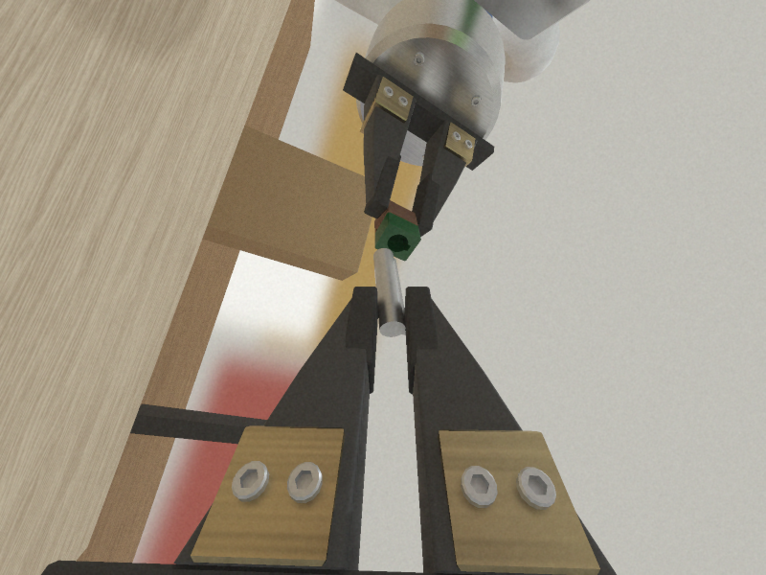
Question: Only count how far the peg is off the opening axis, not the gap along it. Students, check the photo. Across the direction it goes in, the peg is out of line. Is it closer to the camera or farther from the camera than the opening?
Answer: Closer
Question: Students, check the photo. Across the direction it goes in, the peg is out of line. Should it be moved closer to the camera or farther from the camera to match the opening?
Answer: Farther
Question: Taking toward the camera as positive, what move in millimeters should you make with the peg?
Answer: -2 mm
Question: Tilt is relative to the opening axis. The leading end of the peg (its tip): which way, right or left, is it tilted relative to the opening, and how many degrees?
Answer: Left, 3°
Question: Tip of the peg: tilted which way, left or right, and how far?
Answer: 3° to the left
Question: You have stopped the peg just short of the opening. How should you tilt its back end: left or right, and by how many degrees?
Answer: Left, 3°
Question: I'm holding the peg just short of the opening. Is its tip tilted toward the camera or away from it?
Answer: Toward the camera.
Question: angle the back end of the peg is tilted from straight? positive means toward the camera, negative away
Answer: -3°
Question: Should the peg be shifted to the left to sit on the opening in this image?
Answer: No
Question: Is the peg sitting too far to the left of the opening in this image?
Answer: Yes
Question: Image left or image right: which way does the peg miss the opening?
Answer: Image left
